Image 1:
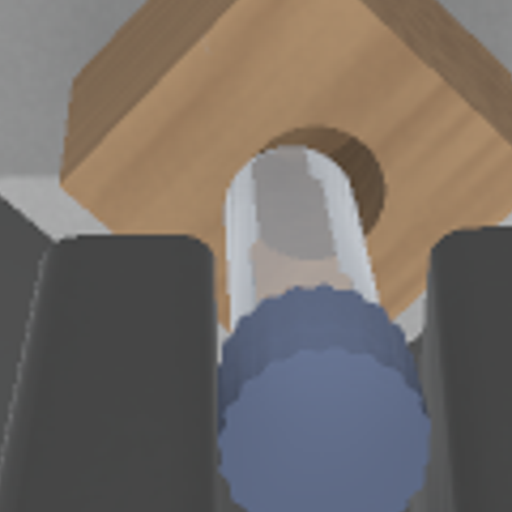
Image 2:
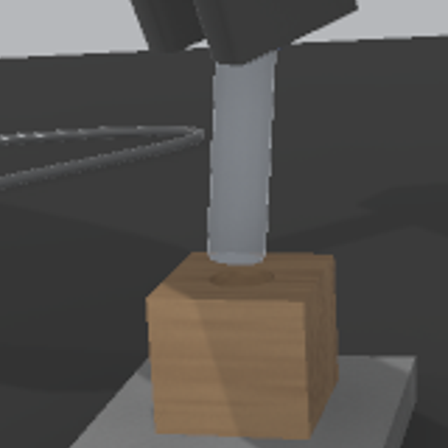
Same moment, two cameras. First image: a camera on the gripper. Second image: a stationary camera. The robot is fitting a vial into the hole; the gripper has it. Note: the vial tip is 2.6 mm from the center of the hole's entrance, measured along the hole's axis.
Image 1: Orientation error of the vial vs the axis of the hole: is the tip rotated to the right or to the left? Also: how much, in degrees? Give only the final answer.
Left, 1°
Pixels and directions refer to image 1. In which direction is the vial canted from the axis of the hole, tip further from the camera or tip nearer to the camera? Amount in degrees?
Further, 6°
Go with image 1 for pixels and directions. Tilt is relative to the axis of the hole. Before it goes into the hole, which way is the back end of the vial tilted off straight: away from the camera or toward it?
The back end is tilted 6° toward the camera.
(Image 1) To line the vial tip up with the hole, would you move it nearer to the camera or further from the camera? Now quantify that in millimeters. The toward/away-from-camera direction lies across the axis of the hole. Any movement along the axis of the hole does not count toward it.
0 mm
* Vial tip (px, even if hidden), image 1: (288, 206)
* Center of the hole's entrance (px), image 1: (313, 194)
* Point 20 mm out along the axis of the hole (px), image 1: (327, 320)
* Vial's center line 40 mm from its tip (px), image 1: (322, 429)
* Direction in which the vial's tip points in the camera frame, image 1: [0.02, -0.45, 0.89]
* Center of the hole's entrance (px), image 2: (241, 277)
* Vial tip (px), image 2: (236, 258)
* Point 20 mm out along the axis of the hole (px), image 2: (234, 150)
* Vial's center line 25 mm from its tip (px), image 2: (243, 97)
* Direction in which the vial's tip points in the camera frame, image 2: [-0.05, 0.99, 0.16]
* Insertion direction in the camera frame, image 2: [0.04, 0.98, 0.21]
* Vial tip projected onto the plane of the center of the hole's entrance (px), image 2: (237, 274)
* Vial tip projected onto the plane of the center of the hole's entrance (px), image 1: (287, 191)
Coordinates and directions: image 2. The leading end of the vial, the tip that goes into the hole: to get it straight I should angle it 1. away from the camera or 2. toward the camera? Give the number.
1
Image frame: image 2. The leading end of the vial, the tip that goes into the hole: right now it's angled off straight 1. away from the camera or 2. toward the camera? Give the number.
2
